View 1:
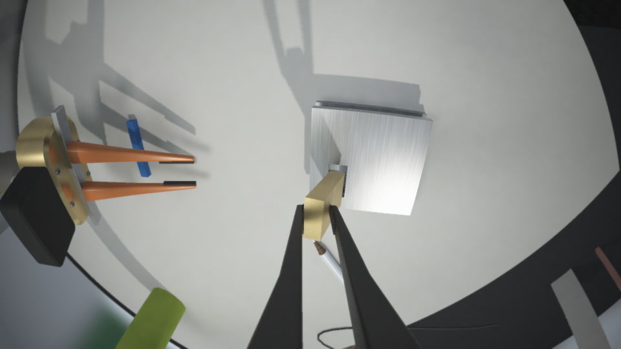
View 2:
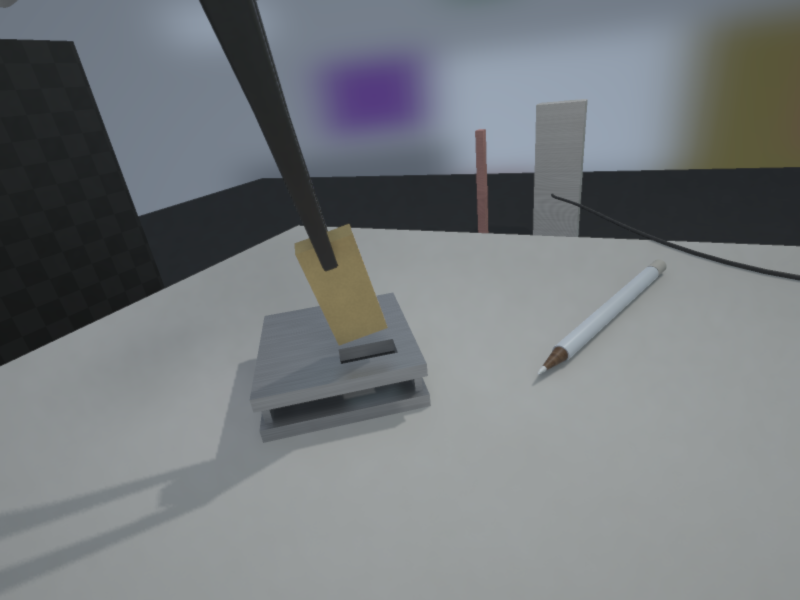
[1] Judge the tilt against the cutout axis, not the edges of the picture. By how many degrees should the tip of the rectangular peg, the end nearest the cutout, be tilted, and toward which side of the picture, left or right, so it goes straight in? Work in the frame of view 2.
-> 10.5° to the left

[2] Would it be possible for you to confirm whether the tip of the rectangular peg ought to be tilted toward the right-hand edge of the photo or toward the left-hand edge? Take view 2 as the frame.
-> It ought to be tilted toward the left-hand edge.

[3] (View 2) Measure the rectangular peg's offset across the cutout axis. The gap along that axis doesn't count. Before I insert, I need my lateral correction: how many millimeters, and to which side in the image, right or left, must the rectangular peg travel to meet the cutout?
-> 1 mm, right

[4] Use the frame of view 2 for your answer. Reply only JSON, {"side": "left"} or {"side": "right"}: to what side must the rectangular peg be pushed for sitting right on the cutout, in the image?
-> {"side": "right"}

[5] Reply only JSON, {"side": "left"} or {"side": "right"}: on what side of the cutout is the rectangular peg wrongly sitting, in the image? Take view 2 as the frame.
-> {"side": "left"}

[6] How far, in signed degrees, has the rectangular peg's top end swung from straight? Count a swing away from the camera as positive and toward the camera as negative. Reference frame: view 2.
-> -10.3°
